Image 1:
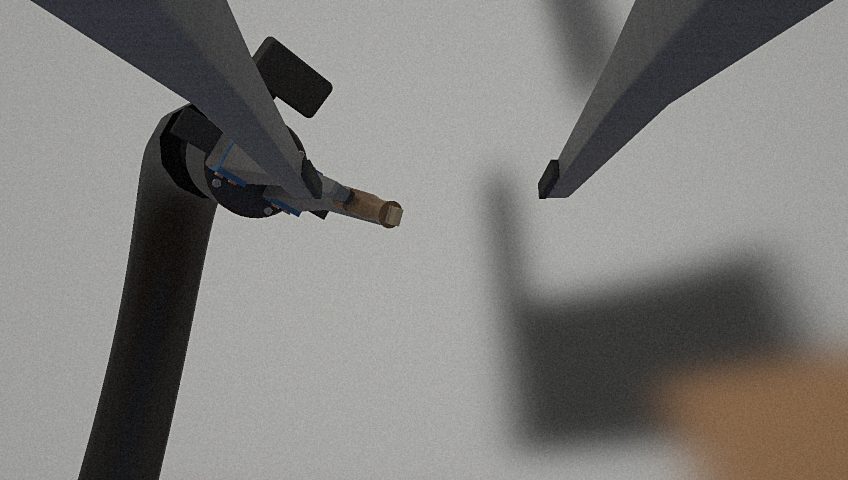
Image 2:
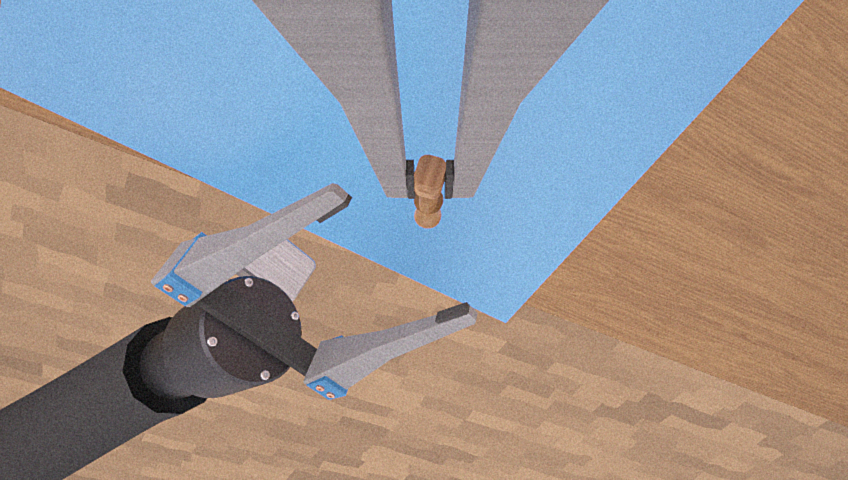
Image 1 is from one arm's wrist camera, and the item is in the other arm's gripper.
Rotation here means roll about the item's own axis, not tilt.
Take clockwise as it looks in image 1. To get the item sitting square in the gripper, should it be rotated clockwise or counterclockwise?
Clockwise
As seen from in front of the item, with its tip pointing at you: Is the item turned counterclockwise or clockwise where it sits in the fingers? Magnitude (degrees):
16 deg counterclockwise
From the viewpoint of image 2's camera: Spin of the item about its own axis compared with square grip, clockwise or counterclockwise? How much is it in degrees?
16 deg clockwise
